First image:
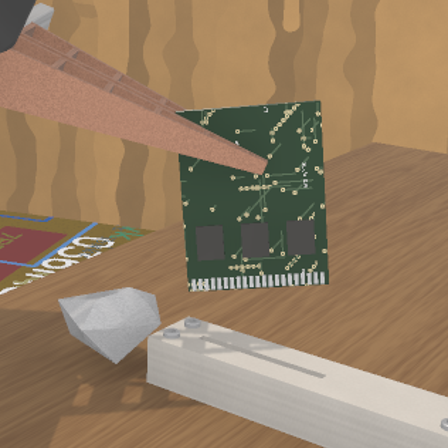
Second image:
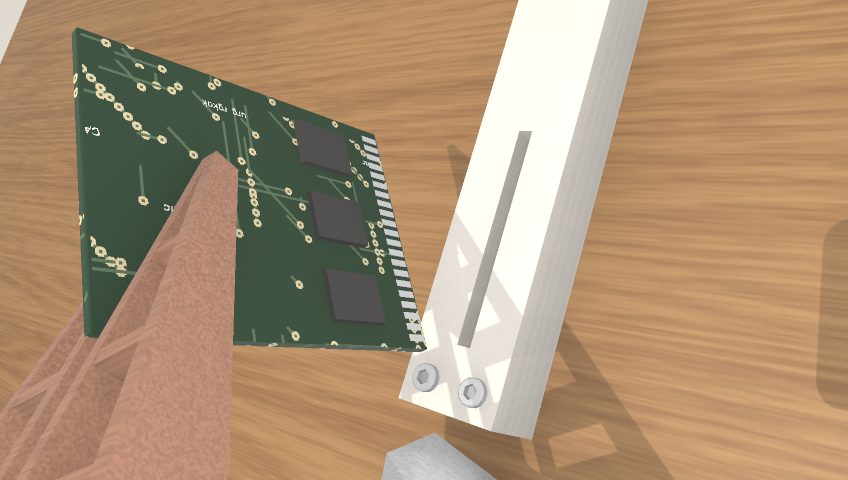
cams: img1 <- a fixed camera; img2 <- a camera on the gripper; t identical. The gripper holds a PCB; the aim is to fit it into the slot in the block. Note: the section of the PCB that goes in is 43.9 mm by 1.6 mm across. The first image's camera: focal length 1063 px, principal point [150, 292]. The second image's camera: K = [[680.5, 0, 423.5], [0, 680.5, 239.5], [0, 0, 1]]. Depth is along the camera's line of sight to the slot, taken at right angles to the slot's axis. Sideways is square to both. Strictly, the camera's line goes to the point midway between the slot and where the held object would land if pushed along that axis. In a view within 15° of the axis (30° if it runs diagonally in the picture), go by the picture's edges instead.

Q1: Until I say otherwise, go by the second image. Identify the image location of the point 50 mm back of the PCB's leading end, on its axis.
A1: [129, 179]

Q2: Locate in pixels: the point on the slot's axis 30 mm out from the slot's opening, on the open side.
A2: [406, 177]

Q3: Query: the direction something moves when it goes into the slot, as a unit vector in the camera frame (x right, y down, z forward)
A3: [0.57, 0.31, 0.76]

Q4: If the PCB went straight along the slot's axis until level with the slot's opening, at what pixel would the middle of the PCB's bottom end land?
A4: [450, 264]

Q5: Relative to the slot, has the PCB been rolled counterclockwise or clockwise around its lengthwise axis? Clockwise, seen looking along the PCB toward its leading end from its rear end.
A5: counterclockwise

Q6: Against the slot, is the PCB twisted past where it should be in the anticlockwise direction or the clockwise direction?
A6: anticlockwise

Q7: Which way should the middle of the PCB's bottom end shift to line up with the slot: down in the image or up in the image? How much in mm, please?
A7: up, 9.7 mm

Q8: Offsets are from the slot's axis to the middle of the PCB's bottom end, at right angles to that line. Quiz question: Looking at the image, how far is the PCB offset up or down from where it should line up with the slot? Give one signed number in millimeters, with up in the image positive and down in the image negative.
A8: -9.7 mm

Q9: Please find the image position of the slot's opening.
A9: [495, 235]

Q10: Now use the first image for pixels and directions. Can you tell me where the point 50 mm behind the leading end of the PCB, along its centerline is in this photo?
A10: [248, 126]

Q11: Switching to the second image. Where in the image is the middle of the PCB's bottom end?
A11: [396, 236]

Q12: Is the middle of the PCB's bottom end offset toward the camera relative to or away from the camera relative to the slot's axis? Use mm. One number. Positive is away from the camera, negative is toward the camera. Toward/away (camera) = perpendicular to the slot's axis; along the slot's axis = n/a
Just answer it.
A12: 6.0

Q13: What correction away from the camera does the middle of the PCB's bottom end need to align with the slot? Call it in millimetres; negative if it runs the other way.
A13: -6.0

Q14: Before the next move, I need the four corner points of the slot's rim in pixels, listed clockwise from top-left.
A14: [519, 130], [532, 131], [469, 348], [457, 344]

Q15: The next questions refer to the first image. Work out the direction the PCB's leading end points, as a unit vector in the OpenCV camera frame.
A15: [0.08, 0.98, 0.20]

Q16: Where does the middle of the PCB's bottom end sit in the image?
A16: [258, 287]

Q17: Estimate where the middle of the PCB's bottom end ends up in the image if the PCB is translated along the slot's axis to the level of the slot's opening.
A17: [255, 341]

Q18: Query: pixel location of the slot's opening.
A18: [260, 356]

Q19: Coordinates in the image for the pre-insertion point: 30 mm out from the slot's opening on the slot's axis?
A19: [265, 264]

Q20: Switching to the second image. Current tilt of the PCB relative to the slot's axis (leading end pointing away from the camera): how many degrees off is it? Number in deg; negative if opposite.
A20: -0.7

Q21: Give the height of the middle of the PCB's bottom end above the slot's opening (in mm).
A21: 18.3 mm

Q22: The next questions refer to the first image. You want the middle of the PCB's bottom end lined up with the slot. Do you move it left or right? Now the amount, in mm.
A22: right, 1.9 mm

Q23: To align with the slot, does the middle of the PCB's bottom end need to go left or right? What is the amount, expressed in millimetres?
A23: right, 1.9 mm

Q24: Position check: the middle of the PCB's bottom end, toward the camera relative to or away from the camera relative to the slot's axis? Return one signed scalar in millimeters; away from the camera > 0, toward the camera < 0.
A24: 11.3
